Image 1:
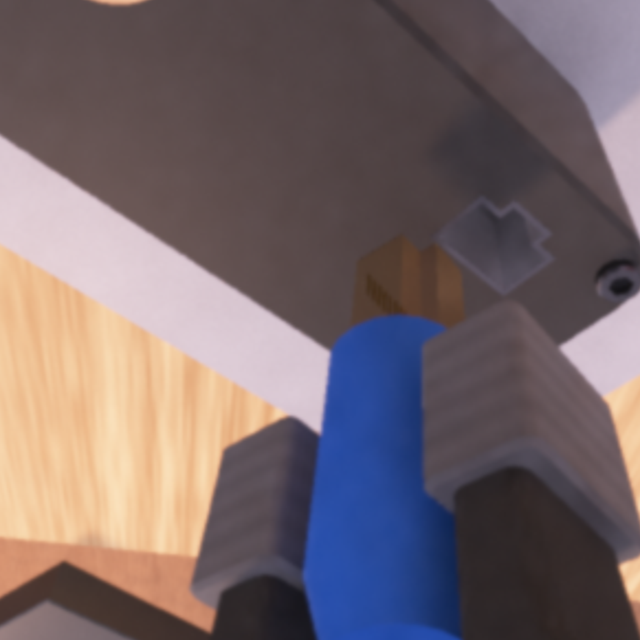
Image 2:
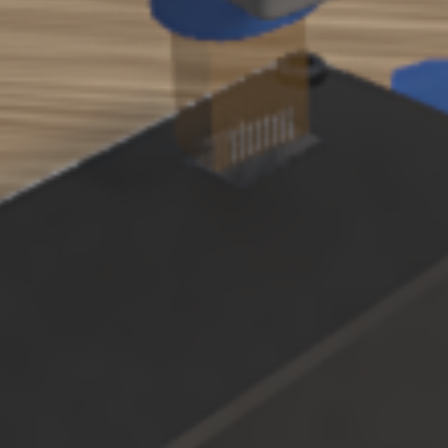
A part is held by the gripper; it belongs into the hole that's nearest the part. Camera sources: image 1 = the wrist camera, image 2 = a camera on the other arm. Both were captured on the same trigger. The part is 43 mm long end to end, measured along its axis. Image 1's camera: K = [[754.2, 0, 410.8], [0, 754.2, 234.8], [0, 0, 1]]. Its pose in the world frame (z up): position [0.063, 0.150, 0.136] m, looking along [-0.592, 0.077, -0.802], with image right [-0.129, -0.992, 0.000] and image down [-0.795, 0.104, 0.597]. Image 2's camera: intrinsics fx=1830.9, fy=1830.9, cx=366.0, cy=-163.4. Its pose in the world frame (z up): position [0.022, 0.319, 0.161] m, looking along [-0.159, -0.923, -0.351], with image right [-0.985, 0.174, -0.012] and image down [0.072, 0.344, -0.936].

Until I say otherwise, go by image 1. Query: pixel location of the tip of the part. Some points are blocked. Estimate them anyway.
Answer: [410, 277]

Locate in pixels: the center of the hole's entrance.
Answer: [493, 247]

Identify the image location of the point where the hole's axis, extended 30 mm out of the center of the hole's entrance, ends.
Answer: [521, 442]

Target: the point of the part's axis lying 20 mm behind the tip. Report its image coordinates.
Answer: [409, 411]

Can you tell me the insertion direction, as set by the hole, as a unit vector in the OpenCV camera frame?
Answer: [0.00, -0.60, 0.80]

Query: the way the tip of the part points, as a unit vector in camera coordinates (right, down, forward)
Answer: [0.00, -0.60, 0.80]

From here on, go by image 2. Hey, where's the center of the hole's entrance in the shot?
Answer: [257, 150]

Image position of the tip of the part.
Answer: [243, 141]

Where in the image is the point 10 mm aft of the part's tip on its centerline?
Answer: [239, 52]

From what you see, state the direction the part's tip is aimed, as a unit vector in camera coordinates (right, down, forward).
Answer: [0.01, 0.94, 0.35]

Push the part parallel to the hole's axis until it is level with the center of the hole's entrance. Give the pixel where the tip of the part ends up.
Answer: [245, 202]

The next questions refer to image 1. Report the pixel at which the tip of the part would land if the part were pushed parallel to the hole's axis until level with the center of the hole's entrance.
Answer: [410, 240]

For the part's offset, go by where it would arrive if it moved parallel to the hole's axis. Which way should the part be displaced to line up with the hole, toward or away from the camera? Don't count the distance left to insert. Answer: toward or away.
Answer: away

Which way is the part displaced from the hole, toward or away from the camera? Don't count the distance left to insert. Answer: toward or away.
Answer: toward

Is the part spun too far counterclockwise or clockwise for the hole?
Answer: Clockwise

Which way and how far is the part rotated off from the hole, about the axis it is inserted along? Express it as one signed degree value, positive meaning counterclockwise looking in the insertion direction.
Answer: -8.8°
